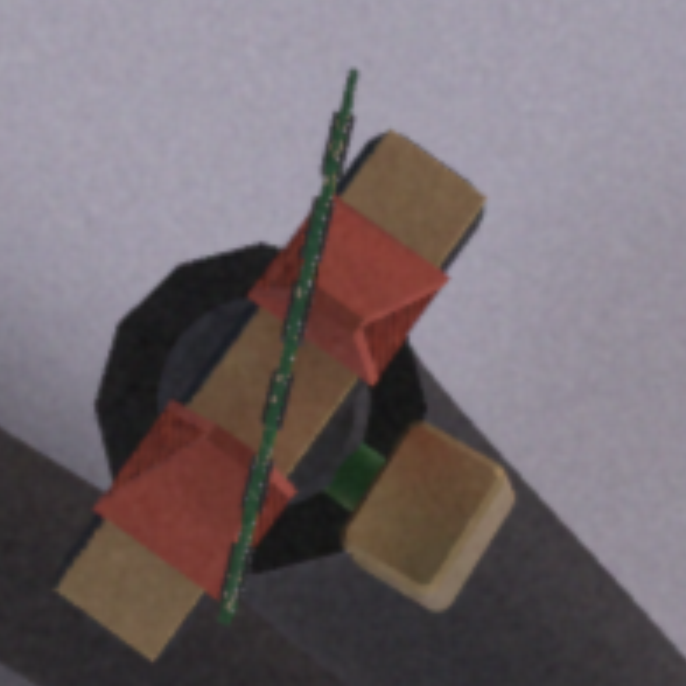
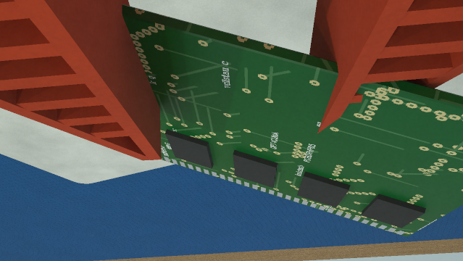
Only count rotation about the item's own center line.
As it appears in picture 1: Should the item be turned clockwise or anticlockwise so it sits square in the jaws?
clockwise
